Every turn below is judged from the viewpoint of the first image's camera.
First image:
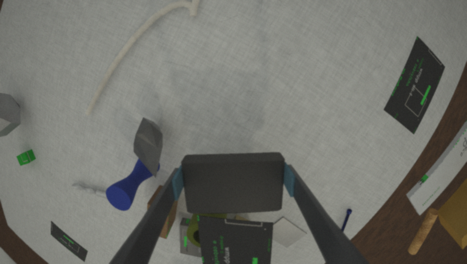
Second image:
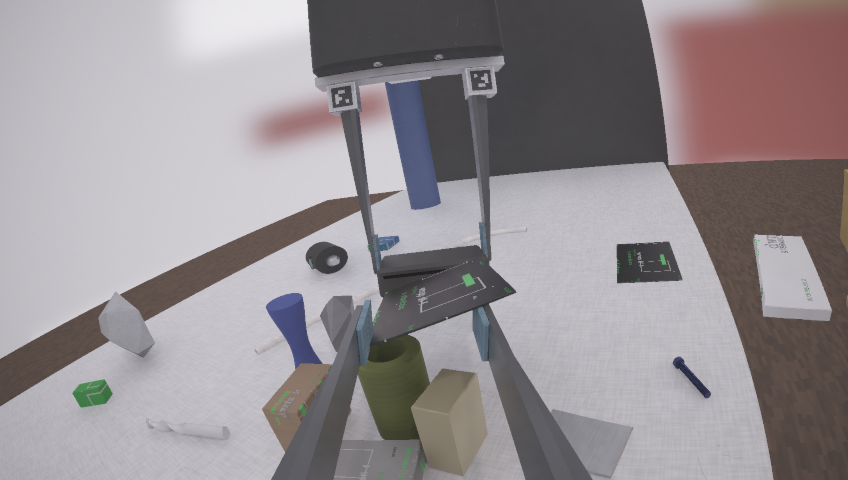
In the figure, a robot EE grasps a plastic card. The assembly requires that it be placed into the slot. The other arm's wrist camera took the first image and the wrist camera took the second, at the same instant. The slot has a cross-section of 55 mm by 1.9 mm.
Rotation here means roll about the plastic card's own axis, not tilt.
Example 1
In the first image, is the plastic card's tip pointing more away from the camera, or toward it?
toward
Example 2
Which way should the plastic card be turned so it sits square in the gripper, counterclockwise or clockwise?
counterclockwise
